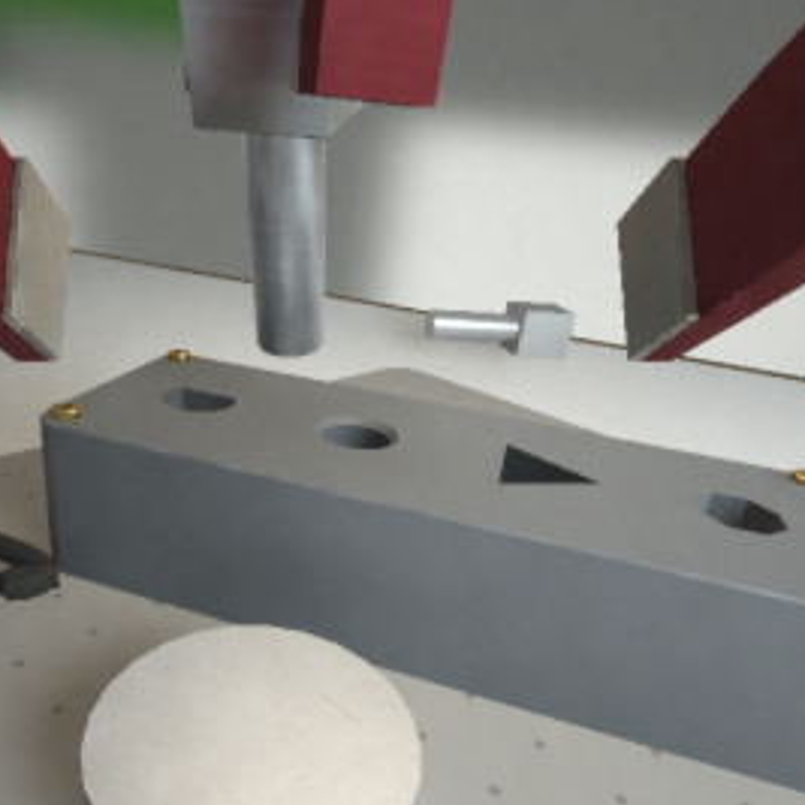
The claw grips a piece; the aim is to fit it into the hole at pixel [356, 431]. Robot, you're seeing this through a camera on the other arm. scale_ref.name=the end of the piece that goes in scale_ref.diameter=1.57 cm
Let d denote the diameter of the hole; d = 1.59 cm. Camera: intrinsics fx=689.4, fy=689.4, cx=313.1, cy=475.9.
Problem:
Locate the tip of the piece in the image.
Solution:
[290, 340]
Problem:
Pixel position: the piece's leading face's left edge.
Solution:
[256, 339]
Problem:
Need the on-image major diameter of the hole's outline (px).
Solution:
71 px
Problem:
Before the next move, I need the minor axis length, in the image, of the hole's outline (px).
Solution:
26 px
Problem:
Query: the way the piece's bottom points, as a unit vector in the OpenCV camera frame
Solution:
[0.01, 0.76, 0.65]
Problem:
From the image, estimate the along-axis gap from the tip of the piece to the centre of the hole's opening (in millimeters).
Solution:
16 mm
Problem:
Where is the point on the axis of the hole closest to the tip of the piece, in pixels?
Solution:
[365, 364]
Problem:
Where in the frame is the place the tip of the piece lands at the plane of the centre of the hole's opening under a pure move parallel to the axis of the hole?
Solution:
[285, 403]
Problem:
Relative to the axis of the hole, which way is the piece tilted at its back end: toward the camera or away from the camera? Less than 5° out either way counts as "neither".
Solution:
Toward
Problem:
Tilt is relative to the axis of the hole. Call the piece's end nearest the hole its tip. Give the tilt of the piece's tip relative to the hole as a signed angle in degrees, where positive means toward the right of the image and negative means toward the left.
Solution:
+5.0°
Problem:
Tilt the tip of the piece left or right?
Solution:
Left
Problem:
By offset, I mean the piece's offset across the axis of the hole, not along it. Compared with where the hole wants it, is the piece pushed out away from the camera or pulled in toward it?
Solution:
Pushed out
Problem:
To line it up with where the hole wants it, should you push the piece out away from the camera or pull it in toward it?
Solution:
Pull in
